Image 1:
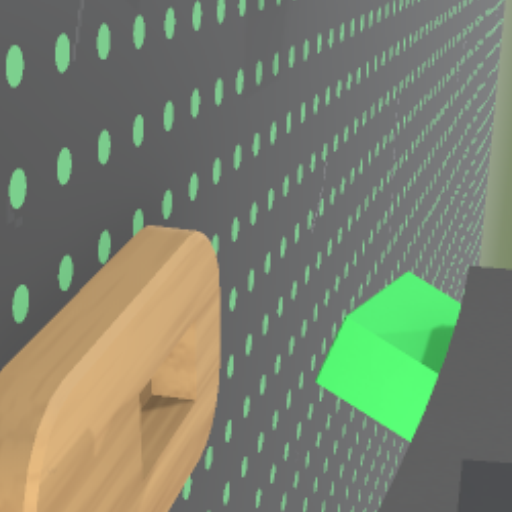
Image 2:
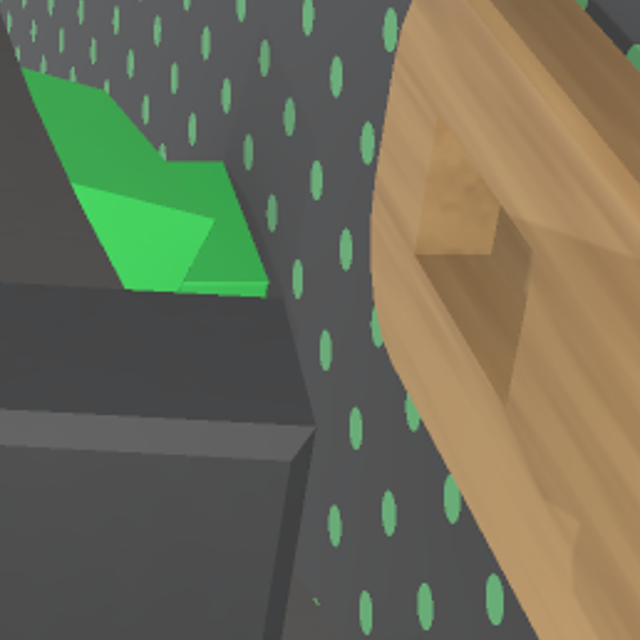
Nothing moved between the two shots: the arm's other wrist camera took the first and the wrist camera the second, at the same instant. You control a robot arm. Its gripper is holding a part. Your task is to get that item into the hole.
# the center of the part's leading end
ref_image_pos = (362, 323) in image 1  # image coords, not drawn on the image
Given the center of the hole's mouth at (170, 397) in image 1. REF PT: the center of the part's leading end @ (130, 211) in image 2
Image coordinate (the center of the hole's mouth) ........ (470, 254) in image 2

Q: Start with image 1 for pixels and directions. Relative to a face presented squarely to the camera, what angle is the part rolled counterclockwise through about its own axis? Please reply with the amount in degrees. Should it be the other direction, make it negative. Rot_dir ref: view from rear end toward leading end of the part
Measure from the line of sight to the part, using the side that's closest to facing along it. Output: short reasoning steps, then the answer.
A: Across its leading end, its midline runs from (347, 354) to (377, 291)
Square to the camera, that would run from (341, 357) to (383, 290)
So it's rolled about 29° counterclockwise
Answer: +29

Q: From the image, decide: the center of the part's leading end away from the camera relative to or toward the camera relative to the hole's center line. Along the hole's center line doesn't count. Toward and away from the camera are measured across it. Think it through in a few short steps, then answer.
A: Image 1: leading end at (362, 323), hole at (170, 397)
Image 2: leading end at (130, 211), hole at (470, 254)
Let g be the gap along the axis, d the offset away from image 1's camera, and s the offset downward in image 1
s ≈ -11.1 mm
In image 1 it looks 21.0 mm out along the axis: 0.96 g + 0.28 d + 0.01 s = 21.0
In image 2 it looks -2.9 mm across the axis (down is positive): -0.82 d - 0.57 s = -2.9
Solving: g = 18.7 mm, d = 11.3 mm
Answer: away

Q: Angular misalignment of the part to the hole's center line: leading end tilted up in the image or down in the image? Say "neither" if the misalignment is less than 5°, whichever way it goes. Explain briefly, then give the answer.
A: Leading end at (362, 323)
10 mm back along its center line: (432, 367)
If it were straight, that would be at (445, 334)
The difference has a component of 35.3 px down in the image
At about 8.42 px/mm, that's 35.3 / 8.42 = 4.2 mm
Its rear end leans asin(4.2 / 10) = 25° that way, so its leading end points up in the image
Answer: up

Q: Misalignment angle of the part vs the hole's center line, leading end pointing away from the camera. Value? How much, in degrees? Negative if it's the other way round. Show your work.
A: If it were straight, the part would be seen about 81° from end-on
It's seen about 78° from end-on
Its rear end leans 81 - 78 = 3° toward the camera, so its leading end points away from the camera
Answer: +3
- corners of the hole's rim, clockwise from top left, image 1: (195, 319), (196, 400), (142, 482), (139, 394)
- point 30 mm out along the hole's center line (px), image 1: (436, 430)
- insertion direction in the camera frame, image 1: [-0.99, -0.12, 0.04]
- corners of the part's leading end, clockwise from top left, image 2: (107, 91), (218, 220), (155, 339), (52, 202)
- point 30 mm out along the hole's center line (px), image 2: (2, 253)
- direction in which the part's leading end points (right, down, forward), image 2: [0.85, 0.21, 0.49]
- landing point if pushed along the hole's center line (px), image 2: (393, 212)
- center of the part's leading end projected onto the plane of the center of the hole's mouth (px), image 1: (208, 304)
